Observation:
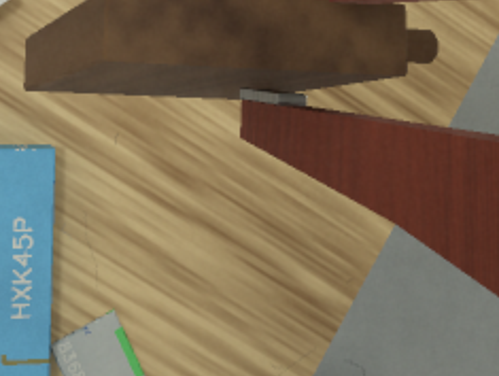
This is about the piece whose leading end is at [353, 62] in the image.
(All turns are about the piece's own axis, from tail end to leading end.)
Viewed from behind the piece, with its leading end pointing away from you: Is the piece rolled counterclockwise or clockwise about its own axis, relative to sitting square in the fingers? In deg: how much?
6° counterclockwise
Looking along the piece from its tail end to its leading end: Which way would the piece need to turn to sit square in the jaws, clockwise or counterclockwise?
Clockwise
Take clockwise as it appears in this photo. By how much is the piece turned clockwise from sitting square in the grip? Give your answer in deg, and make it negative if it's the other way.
-6
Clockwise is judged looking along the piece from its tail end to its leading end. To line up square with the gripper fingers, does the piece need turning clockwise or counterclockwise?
Clockwise
